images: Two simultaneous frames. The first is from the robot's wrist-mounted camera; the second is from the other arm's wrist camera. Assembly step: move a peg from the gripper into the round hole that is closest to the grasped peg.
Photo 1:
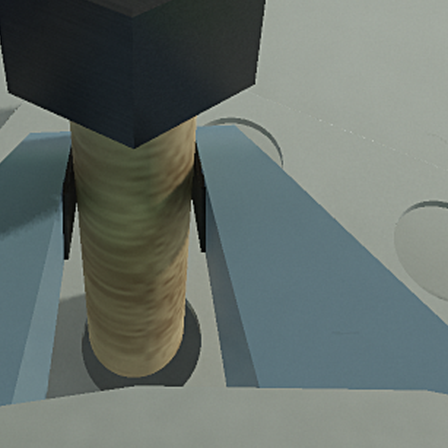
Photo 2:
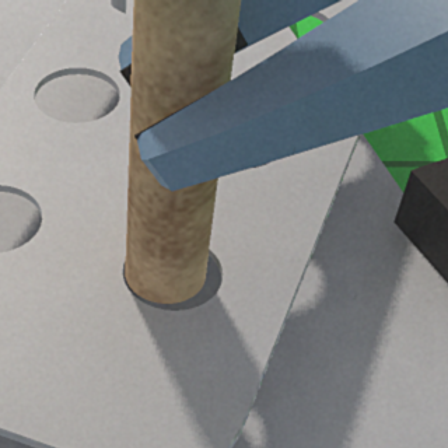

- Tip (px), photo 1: (136, 325)
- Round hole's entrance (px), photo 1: (141, 338)
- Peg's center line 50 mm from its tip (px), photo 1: (134, 171)
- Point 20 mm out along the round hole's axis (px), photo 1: (141, 285)
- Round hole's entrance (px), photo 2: (172, 272)
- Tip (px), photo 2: (165, 273)
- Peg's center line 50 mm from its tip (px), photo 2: (179, 90)
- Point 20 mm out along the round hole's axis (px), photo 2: (178, 208)
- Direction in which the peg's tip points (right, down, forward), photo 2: [0.00, 0.58, 0.82]
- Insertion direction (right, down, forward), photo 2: [0.00, 0.58, 0.82]
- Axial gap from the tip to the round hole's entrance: 1 mm
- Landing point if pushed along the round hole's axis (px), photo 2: (165, 276)
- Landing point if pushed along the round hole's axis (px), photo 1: (136, 328)

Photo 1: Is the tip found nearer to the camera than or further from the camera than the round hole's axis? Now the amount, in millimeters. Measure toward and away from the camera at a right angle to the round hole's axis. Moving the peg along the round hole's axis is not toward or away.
Further, 2 mm

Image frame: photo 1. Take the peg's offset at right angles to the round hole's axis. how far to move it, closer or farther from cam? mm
closer, 2 mm

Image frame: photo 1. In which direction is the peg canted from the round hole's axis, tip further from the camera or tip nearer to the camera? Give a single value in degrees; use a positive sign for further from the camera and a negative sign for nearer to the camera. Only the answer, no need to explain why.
0

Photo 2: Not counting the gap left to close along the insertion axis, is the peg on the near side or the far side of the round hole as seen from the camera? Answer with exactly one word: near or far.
near

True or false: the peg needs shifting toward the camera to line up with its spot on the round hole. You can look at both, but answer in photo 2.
False
